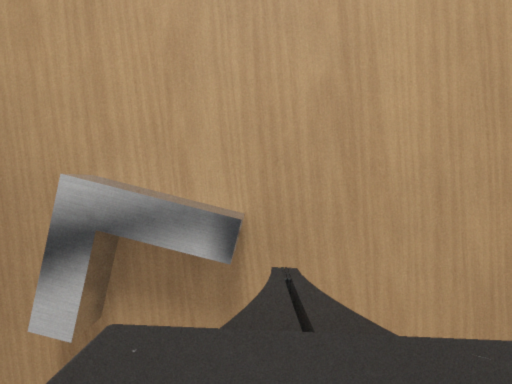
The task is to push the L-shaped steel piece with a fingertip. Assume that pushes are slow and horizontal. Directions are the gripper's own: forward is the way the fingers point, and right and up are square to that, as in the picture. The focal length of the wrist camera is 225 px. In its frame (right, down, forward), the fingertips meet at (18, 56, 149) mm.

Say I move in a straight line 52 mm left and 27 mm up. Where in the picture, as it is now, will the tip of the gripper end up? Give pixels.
(206, 233)

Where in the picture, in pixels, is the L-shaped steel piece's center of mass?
(125, 238)

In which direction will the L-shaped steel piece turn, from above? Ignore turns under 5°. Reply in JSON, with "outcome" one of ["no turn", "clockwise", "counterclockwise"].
{"outcome": "counterclockwise"}

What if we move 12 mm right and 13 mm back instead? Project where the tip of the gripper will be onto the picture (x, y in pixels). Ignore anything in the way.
(305, 286)
